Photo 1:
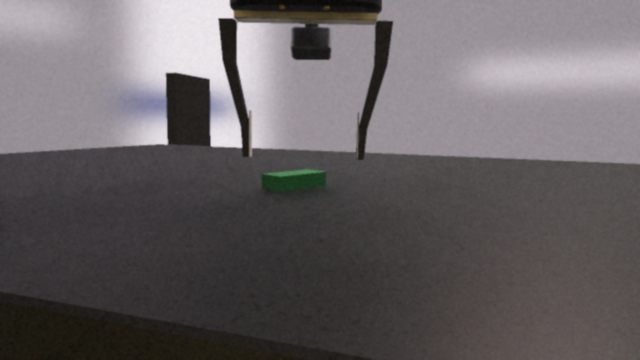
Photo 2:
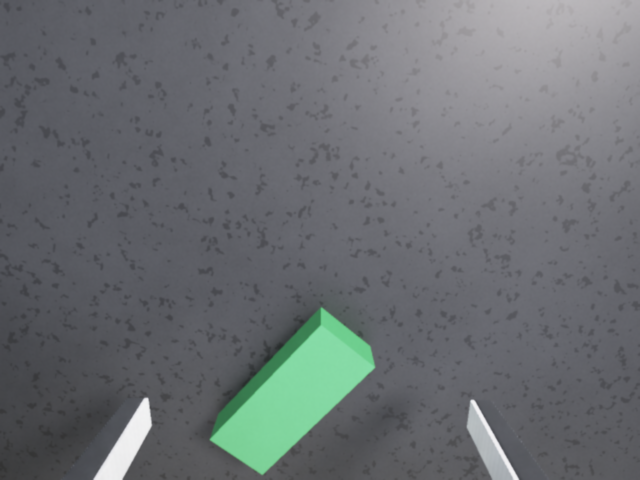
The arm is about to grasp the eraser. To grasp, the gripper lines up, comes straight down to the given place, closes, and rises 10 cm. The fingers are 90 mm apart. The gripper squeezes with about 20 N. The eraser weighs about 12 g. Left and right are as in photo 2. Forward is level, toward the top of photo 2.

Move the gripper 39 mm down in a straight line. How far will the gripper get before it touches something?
About 24 mm
